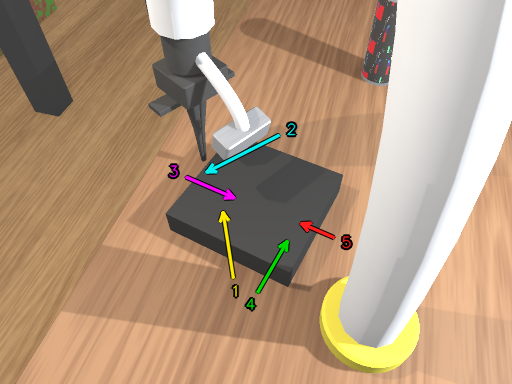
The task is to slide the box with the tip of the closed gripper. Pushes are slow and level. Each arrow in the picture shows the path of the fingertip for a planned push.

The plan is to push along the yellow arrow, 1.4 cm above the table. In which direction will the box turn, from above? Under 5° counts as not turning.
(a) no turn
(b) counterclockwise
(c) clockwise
c
